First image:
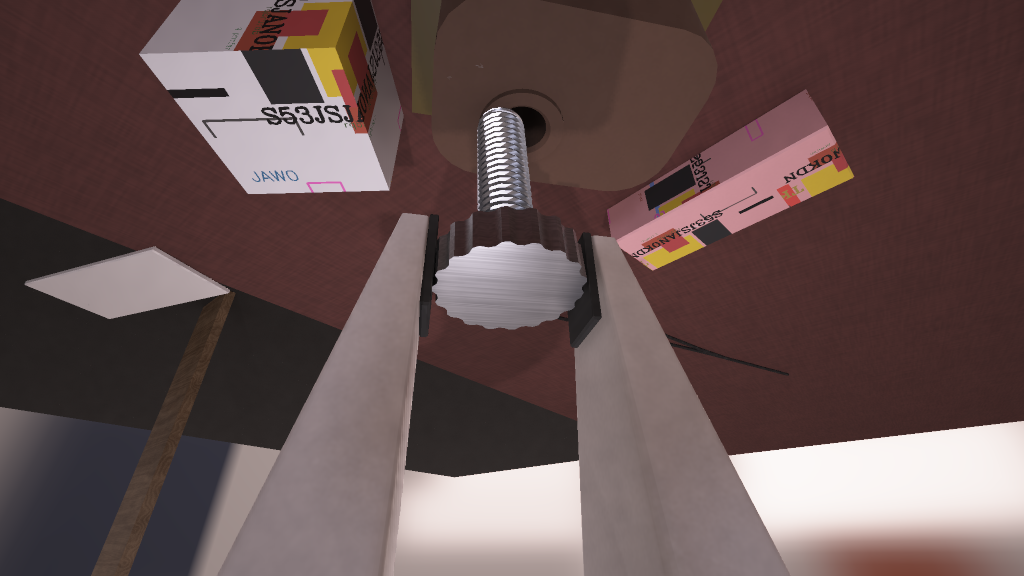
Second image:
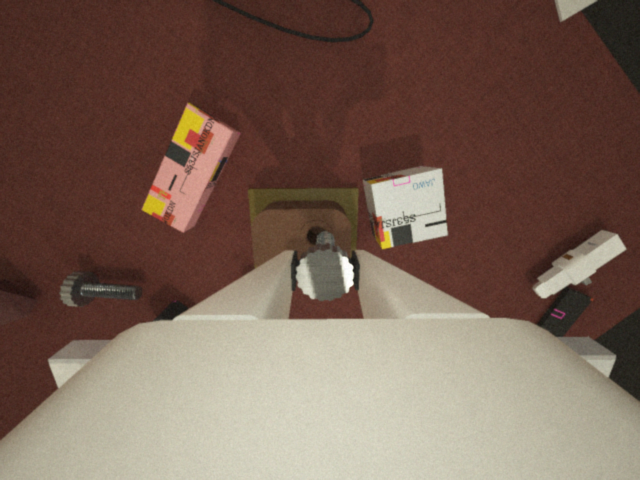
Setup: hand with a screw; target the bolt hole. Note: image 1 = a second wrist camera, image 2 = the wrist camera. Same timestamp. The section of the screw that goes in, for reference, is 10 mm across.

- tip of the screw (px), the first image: (500, 127)
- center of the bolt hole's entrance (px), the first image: (521, 131)
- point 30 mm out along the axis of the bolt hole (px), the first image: (524, 241)
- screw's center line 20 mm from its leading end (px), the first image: (504, 193)
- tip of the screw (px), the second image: (325, 239)
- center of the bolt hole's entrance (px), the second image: (316, 236)
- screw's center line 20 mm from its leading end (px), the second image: (325, 254)
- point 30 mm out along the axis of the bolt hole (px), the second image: (316, 255)
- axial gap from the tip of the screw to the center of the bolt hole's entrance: 1.4 mm
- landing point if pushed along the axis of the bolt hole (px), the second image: (325, 238)
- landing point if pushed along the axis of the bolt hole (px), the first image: (500, 122)

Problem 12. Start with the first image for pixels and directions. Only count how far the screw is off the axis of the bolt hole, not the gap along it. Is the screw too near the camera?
Yes

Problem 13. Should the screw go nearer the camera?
No

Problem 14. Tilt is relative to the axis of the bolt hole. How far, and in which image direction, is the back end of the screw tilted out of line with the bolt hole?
2° to the right

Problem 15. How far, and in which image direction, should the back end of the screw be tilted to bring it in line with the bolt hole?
2° to the left

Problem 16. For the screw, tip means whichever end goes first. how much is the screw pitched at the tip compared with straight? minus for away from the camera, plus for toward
-3°

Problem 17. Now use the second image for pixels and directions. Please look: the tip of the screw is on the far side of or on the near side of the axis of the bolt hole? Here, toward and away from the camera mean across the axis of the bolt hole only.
far side

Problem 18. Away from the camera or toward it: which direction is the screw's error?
Away from the camera.
